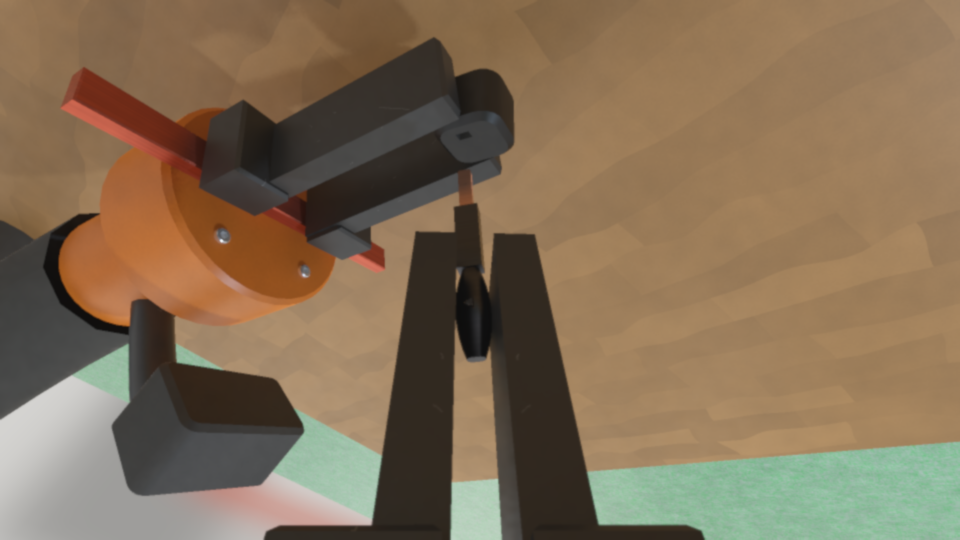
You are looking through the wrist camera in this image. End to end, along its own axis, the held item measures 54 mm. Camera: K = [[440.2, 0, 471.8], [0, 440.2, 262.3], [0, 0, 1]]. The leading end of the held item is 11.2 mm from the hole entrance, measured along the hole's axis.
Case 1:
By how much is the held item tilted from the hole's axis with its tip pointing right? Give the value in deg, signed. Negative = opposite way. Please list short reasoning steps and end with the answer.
Tip at [464, 172]
50 mm back along its center line: [475, 343]
If it were straight, that would be at [458, 354]
The difference has a component of 15.6 px right
At about 4.42 px/mm, that's 15.6 / 4.42 = 3.5 mm
Its back end leans asin(3.5 / 50) = 4° that way, so its tip points left
=> -4
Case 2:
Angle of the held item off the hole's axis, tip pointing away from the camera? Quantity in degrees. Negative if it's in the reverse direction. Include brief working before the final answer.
If it were straight, the held item would be seen about 57° from end-on
It's seen about 47° from end-on
Its back end leans 57 - 47 = 10° toward the camera, so its tip points away from the camera
=> 10
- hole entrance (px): [464, 135]
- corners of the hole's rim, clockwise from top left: [455, 134], [468, 131], [472, 136], [459, 140]
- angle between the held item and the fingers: 20°
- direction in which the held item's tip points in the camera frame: [-0.06, -0.85, 0.52]
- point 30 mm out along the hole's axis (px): [460, 231]
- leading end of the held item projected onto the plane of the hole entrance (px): [465, 138]
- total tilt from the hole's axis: 11°
